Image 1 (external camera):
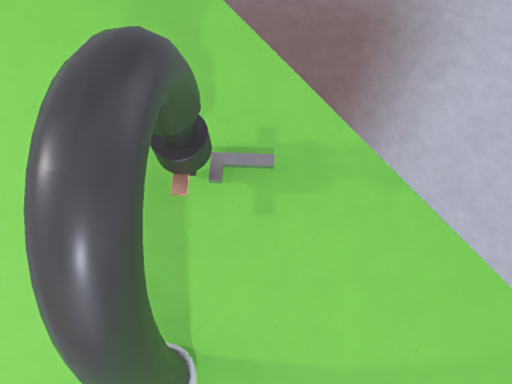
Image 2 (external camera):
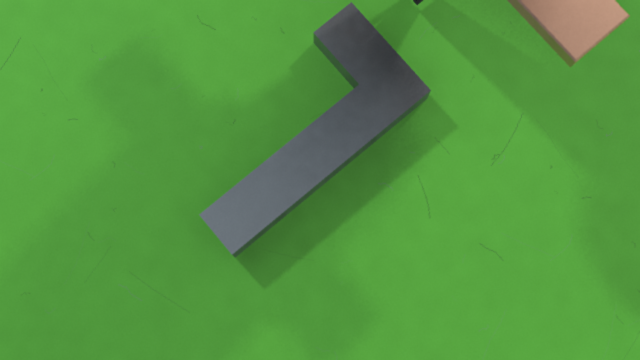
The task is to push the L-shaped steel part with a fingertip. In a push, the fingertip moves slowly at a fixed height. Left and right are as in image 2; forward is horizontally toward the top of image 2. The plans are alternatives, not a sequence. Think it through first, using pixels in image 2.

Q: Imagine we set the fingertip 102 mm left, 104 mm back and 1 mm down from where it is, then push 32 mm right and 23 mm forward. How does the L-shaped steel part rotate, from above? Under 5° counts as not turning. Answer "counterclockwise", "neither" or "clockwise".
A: Center of mass: (325, 131)
Path: (158, 247) to (242, 188)
The line of the push goes through the center of mass.
That leaves almost no lever to turn it.
Answer: neither

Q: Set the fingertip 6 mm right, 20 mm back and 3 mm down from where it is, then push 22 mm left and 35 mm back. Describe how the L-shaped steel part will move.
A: Center of mass: (325, 131)
Path: (434, 38) to (381, 121)
Looking along the push, its line passes 17 mm left of the center of mass.
Pushing on the left turns it clockwise.
Answer: It slides, and turns clockwise by about 5° (seen from above).

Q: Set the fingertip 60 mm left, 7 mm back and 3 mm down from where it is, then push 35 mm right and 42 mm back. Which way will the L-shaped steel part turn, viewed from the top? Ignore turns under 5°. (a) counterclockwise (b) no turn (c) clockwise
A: Center of mass: (325, 131)
Path: (272, 8) to (359, 107)
Looking along the push, its line passes 17 mm left of the center of mass.
Pushing on the left turns it clockwise.
Answer: c

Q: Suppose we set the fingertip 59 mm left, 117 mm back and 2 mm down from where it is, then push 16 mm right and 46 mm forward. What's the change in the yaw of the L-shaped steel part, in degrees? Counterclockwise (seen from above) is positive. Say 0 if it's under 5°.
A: Center of mass: (325, 131)
Path: (272, 280) to (314, 161)
The line of the push goes through the center of mass.
The fingertip meets that side 59° from head-on, so it slides along it, and the force ends up left of the center of mass.
That turns it clockwise.
Answer: -11
